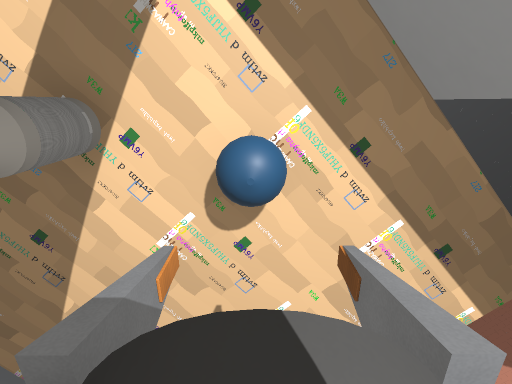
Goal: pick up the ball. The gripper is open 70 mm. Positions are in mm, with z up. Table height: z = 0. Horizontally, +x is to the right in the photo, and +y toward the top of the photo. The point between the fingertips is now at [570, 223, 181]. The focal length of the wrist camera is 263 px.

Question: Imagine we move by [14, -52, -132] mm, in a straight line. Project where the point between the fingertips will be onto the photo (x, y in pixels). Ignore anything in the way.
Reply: [271, 226]

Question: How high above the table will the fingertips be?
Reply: 49 mm

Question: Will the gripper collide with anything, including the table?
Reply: No

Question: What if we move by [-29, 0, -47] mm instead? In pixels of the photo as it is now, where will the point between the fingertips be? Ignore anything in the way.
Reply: [209, 212]

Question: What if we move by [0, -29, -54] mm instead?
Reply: [257, 247]
